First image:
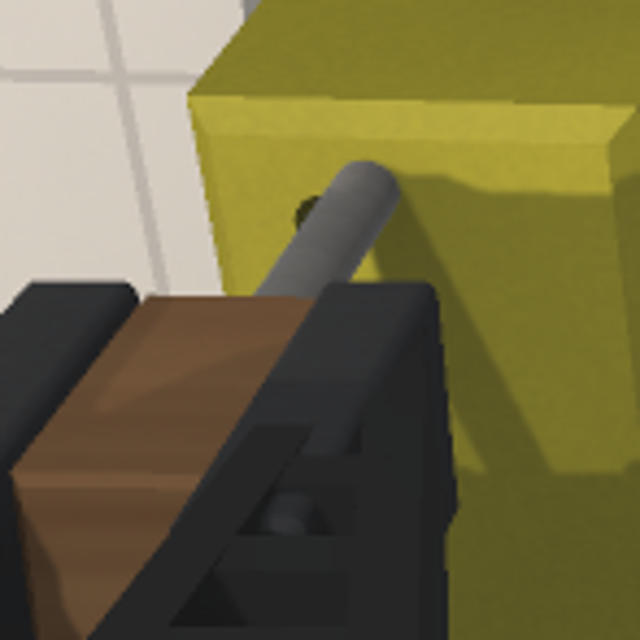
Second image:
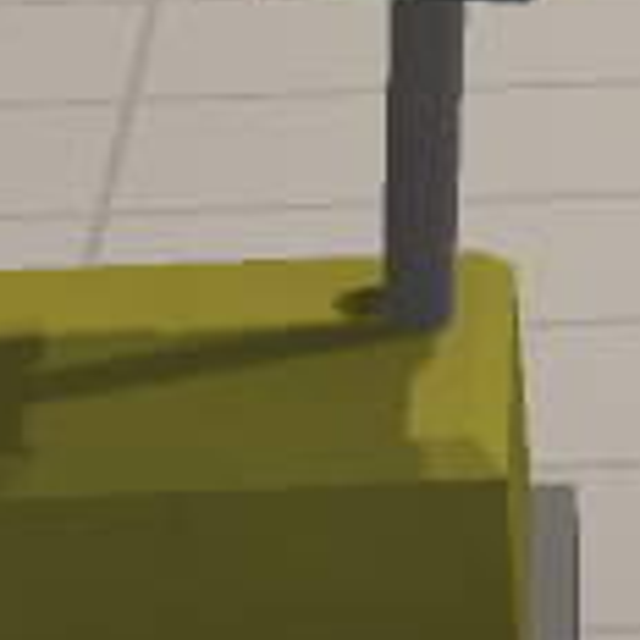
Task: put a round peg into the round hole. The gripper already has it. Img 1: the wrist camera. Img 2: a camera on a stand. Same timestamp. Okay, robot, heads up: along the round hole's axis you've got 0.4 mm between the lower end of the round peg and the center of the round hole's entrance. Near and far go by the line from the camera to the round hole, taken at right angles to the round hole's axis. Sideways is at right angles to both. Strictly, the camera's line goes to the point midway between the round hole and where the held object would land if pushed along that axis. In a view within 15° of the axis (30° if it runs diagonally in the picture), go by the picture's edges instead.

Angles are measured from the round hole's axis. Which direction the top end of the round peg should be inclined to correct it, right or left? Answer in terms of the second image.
It should be inclined to the left.
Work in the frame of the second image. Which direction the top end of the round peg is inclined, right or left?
It is inclined to the right.
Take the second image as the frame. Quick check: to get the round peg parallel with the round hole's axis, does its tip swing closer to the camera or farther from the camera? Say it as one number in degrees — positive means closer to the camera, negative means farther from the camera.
4
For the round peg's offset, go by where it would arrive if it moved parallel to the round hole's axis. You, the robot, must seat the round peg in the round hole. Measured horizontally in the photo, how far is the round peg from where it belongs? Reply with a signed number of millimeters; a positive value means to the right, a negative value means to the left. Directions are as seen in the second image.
+3 mm
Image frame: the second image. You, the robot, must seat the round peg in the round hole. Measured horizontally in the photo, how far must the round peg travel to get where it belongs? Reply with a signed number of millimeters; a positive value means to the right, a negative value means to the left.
-3 mm
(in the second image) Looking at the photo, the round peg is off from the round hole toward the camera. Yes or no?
Yes
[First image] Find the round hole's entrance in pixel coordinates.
(329, 225)
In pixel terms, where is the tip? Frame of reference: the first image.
(366, 190)
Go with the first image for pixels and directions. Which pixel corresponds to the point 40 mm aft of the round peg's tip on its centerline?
(137, 539)
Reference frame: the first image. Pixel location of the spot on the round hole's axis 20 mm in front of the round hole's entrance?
(206, 415)
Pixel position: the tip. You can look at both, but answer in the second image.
(417, 314)
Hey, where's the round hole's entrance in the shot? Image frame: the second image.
(370, 302)
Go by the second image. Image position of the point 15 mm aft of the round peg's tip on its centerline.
(425, 69)
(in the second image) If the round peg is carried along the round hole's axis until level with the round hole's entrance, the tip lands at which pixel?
(418, 321)
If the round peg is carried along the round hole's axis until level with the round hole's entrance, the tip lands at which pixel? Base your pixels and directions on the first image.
(368, 187)
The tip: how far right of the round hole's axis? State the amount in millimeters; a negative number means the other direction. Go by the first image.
1
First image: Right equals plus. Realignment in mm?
-1 mm
